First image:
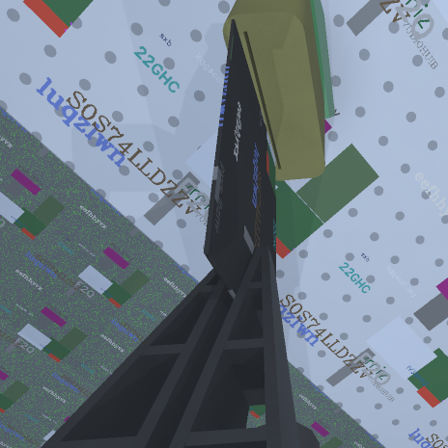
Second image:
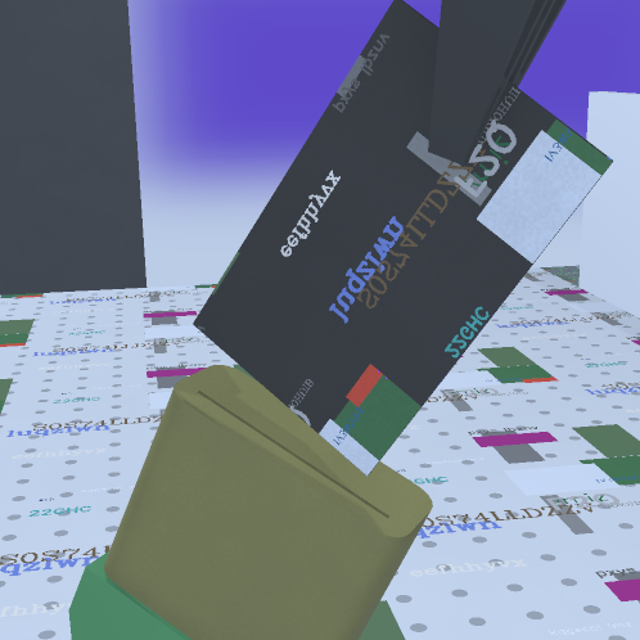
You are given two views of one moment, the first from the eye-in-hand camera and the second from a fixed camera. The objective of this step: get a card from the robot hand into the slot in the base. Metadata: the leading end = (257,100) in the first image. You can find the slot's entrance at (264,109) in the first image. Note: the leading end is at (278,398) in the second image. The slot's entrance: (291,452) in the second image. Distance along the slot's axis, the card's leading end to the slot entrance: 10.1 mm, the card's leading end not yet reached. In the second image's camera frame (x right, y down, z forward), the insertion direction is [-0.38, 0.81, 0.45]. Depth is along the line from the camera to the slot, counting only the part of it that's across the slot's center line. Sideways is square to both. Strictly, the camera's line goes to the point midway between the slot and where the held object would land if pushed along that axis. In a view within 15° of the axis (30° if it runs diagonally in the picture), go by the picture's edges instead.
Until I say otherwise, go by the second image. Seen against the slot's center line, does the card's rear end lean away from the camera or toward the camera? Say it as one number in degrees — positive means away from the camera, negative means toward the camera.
-0.1
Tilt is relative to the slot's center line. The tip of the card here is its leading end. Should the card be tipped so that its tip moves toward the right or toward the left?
Its tip should move toward the right.
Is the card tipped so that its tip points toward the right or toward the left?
Its tip points toward the left.
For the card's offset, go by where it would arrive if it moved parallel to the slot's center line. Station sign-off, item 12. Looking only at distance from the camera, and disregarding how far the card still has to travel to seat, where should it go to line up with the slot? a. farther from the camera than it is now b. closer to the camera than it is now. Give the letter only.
b
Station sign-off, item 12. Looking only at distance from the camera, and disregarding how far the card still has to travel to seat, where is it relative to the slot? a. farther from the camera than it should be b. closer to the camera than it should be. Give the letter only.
a
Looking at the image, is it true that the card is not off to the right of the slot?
Yes
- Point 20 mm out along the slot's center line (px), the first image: (259,136)
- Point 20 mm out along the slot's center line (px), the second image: (324,382)
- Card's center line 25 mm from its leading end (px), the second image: (336,315)
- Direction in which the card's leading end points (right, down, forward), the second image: [-0.52, 0.73, 0.44]
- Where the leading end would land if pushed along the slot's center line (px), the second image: (262,433)
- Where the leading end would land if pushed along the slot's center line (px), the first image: (260,87)
